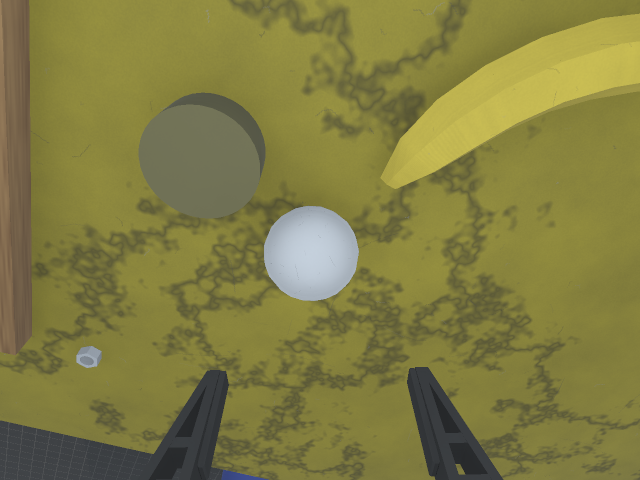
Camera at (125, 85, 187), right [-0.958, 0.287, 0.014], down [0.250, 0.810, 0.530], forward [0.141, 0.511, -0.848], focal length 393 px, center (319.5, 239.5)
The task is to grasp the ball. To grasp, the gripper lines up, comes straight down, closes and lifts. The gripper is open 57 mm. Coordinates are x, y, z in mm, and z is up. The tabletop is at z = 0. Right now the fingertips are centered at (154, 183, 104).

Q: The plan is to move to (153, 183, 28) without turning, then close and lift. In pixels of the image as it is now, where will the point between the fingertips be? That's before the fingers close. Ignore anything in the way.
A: (318, 244)

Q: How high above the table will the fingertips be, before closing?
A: 28 mm

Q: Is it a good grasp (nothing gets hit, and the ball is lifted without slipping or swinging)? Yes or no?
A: Yes
